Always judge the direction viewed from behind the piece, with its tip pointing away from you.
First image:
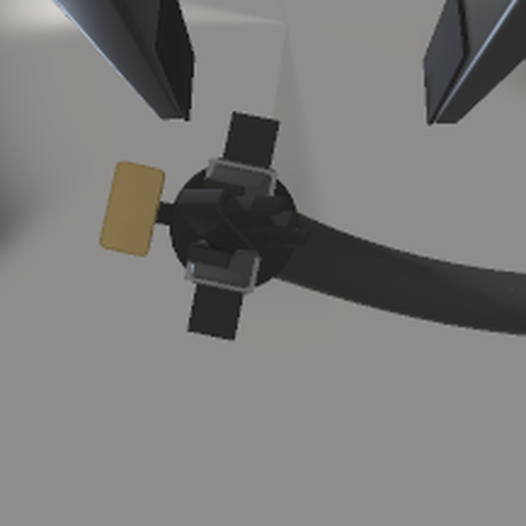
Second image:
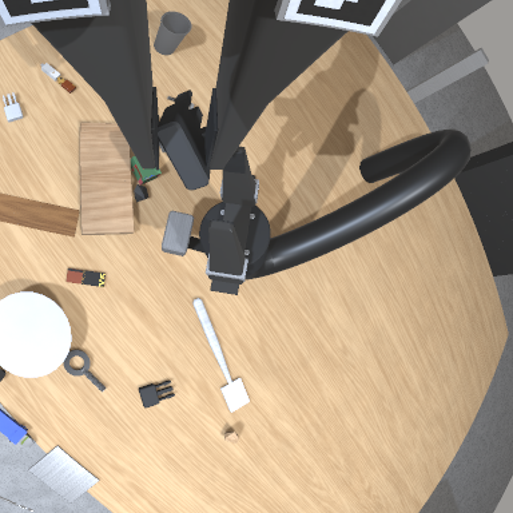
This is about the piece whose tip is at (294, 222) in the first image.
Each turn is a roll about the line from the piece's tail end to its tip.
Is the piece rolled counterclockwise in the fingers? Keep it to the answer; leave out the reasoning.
Yes
